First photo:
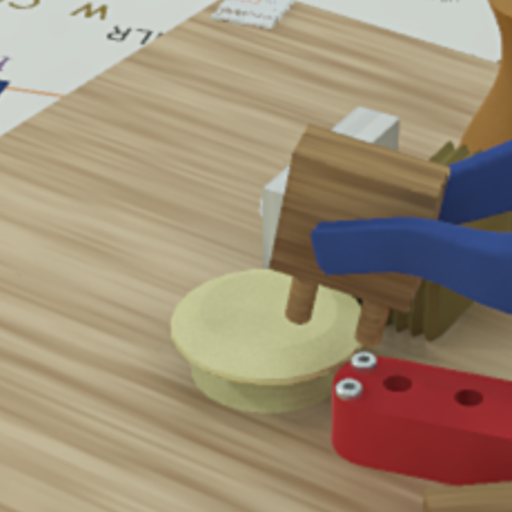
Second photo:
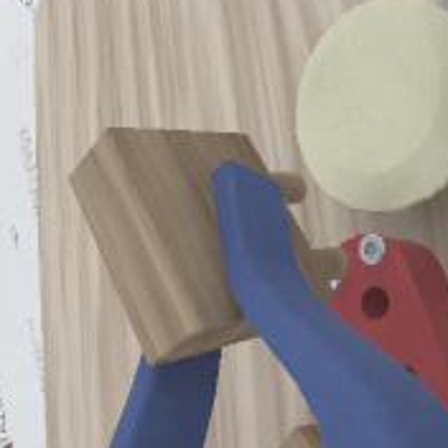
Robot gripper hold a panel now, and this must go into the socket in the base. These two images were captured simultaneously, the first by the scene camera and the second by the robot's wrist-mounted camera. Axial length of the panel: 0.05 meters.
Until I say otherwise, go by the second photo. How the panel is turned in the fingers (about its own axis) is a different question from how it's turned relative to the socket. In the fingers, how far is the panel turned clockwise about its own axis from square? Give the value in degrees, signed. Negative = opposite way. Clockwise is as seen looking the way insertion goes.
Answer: -1
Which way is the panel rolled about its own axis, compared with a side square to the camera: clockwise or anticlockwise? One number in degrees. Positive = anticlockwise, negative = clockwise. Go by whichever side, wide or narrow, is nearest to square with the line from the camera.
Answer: 27
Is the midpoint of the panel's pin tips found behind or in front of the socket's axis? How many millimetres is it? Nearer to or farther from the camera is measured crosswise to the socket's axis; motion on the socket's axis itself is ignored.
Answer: 12.7 mm behind
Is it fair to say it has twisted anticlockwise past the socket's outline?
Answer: Yes
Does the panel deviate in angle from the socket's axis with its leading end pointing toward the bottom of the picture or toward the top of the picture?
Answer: up
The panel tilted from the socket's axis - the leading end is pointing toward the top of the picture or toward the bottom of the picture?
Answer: up
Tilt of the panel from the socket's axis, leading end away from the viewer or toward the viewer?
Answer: away
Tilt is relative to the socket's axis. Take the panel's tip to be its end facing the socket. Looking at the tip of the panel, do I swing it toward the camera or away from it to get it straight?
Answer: Toward
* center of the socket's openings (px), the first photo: (433, 390)
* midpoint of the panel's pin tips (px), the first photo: (332, 328)
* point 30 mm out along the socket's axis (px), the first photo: (439, 285)
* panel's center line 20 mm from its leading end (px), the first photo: (347, 263)
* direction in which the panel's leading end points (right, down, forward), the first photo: [-0.16, 0.73, 0.67]
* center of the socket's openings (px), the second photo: (389, 342)
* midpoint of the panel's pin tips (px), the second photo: (315, 224)
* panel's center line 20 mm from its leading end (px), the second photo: (254, 231)
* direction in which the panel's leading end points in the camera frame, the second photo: [0.80, -0.07, 0.60]
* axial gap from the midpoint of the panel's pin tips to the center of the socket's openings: 11.9 mm
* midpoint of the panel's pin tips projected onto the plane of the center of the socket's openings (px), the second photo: (348, 230)
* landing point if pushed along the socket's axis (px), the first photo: (331, 369)
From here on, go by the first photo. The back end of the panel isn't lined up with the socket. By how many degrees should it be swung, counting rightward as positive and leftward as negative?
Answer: -9°
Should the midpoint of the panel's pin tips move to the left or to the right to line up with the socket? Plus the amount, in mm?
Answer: 24.7 mm right
